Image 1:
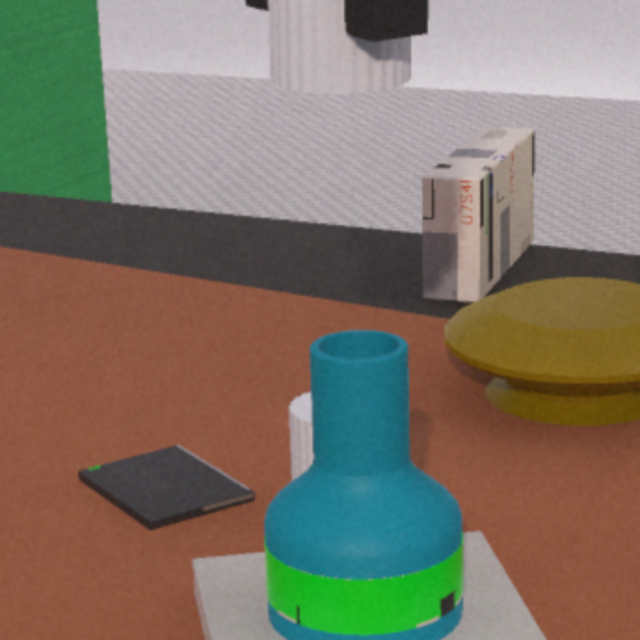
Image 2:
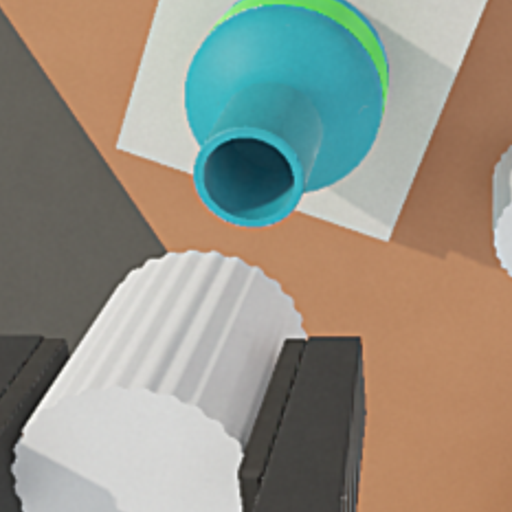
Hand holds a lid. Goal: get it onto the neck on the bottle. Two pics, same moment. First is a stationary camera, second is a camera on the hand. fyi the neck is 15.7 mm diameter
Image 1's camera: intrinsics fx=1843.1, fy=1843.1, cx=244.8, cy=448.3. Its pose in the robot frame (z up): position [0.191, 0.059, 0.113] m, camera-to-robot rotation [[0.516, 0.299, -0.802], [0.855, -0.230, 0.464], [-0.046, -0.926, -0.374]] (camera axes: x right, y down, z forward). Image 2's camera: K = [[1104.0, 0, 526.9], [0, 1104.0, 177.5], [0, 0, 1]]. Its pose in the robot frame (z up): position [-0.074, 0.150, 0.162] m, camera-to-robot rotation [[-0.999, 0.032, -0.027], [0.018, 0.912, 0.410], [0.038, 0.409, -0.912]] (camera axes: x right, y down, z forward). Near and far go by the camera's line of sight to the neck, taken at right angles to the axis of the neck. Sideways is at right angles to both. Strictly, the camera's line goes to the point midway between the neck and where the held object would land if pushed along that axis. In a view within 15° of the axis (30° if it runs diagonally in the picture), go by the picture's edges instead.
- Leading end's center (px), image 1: (340, 78)
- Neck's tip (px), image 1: (358, 345)
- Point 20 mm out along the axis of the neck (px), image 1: (355, 222)
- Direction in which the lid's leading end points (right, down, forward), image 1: [0.03, 0.92, 0.40]
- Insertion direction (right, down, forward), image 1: [0.05, 0.93, 0.37]
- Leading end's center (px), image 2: (207, 337)
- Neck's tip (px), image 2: (248, 179)
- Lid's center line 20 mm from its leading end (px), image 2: (150, 457)
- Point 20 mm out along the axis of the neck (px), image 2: (218, 244)
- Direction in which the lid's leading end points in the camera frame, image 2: [0.00, -0.41, 0.91]
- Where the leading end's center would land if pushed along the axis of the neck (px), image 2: (273, 179)
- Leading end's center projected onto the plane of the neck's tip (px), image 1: (347, 339)

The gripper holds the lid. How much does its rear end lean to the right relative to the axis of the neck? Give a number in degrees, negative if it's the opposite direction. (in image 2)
-2

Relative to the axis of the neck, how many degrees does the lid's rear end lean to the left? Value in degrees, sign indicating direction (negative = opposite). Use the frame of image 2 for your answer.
2

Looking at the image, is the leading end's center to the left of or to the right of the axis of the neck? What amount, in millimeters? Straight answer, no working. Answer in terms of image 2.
Right, 3.2 mm

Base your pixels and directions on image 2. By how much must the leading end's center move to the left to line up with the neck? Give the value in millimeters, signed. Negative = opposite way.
3.2
